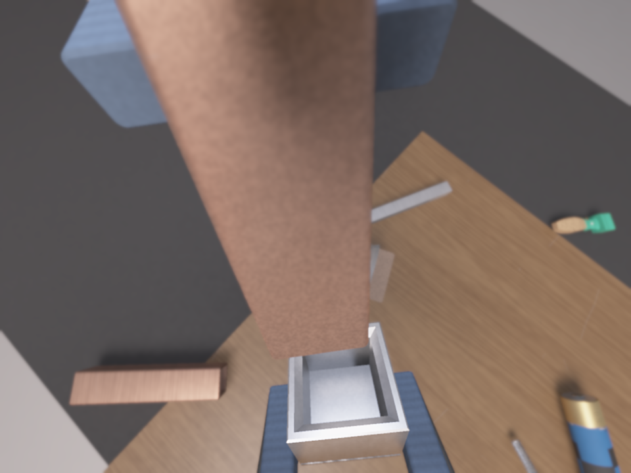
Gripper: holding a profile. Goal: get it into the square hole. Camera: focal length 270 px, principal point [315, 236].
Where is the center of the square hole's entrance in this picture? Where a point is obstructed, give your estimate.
[339, 372]
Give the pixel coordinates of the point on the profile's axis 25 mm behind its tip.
[299, 223]
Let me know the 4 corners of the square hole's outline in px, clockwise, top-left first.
[301, 341], [370, 333], [388, 412], [302, 421]
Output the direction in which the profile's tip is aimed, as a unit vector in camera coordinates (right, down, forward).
[0.11, 0.77, 0.63]
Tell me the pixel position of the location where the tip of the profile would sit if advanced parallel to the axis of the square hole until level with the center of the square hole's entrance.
[324, 359]
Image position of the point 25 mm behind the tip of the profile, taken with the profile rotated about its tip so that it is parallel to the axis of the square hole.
[299, 223]
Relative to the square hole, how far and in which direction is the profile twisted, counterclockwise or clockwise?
It's twisted 2° counterclockwise.
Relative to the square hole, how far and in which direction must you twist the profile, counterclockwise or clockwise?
Twist it 2° clockwise.
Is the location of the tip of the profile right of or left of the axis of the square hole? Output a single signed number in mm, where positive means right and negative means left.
-3.5
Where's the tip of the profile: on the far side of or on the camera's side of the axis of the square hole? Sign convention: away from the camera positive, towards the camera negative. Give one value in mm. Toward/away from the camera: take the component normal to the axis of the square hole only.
4.3
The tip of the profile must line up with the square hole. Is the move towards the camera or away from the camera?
Towards
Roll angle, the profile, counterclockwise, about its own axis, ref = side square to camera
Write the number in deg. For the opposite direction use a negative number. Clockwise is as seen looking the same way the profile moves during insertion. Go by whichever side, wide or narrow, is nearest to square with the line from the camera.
-4
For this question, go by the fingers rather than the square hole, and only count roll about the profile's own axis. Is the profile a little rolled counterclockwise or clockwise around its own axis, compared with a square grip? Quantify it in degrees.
0°
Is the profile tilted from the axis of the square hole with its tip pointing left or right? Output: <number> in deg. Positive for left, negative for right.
0
